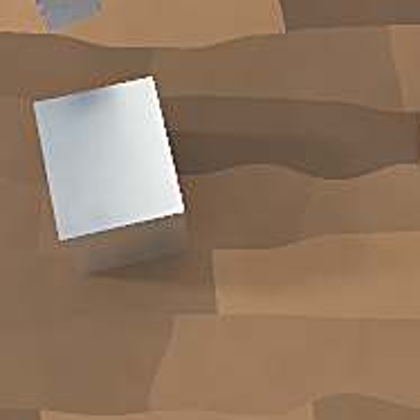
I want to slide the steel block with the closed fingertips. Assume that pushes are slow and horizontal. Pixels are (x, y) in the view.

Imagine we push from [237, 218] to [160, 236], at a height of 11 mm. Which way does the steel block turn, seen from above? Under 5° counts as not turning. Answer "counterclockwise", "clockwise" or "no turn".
clockwise
